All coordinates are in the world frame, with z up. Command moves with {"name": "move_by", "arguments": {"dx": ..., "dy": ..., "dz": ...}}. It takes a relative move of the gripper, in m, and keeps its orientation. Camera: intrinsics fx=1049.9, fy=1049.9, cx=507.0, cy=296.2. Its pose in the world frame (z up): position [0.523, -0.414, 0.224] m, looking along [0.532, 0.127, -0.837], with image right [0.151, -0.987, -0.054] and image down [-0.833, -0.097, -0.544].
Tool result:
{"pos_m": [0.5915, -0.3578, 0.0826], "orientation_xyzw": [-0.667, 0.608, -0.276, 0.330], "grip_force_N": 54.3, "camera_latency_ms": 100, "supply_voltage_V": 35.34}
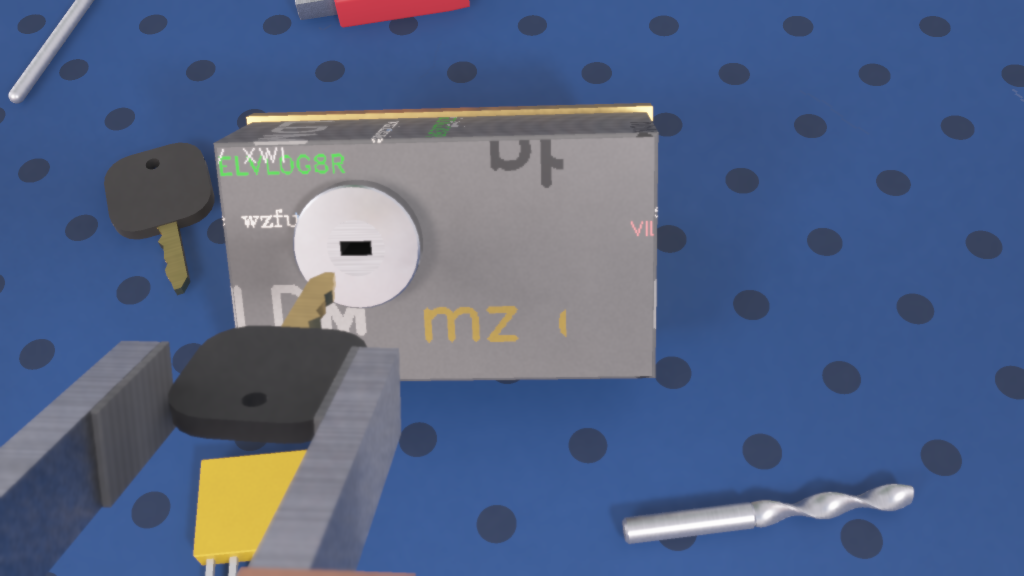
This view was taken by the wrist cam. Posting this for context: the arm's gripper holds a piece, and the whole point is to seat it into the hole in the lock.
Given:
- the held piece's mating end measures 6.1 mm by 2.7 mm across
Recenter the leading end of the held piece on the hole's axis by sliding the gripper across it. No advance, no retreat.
{"name": "move_by", "arguments": {"dx": 0.0001, "dy": -0.0008, "dz": 0.0000}}
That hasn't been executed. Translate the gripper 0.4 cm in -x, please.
{"name": "move_by", "arguments": {"dx": -0.0040, "dy": 0.0000, "dz": 0.0000}}
